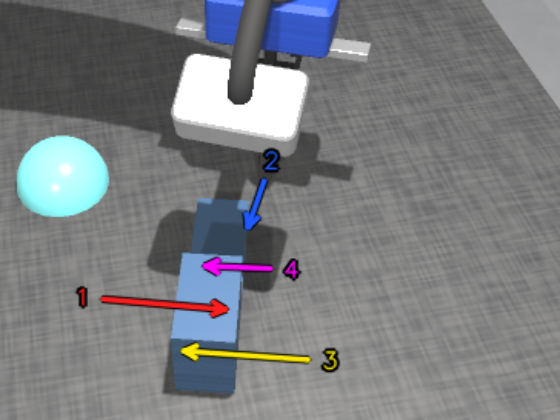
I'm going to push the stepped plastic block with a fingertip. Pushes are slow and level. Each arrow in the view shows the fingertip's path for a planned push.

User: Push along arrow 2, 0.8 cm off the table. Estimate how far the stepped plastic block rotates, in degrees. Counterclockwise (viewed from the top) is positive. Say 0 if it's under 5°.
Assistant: 0
